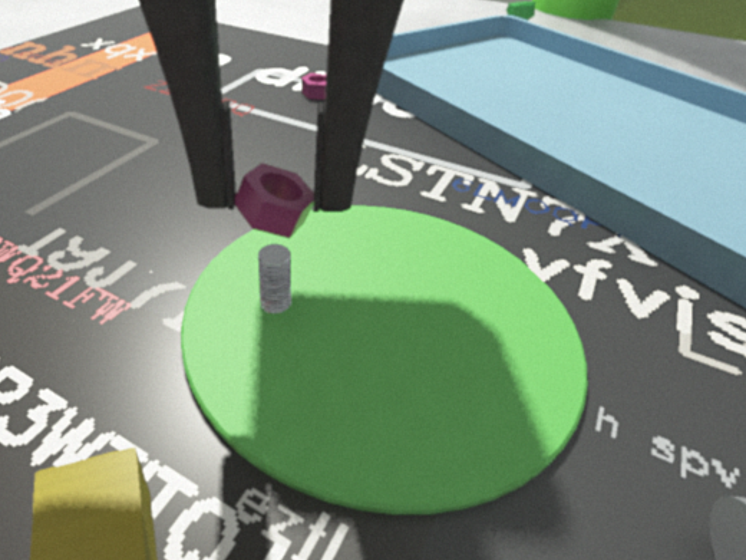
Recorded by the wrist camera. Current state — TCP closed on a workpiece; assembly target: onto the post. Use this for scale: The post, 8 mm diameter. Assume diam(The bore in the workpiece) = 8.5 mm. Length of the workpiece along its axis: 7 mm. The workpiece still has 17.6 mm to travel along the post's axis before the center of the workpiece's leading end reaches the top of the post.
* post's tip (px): [274, 253]
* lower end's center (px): [269, 214]
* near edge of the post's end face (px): [274, 264]
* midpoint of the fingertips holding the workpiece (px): [274, 205]
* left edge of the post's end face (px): [257, 253]
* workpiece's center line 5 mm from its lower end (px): [278, 194]
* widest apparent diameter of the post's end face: 33 px
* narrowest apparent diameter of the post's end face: 21 px
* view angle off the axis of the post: 51°
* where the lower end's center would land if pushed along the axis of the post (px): [270, 281]

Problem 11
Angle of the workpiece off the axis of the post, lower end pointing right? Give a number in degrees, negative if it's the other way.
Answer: -21

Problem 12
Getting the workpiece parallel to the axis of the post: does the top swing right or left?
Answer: left

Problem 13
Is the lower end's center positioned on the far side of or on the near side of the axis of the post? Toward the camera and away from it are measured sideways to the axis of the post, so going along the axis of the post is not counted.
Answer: near side

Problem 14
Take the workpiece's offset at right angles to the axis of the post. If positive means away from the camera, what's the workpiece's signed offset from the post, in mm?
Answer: -10 mm
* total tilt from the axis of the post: 21°
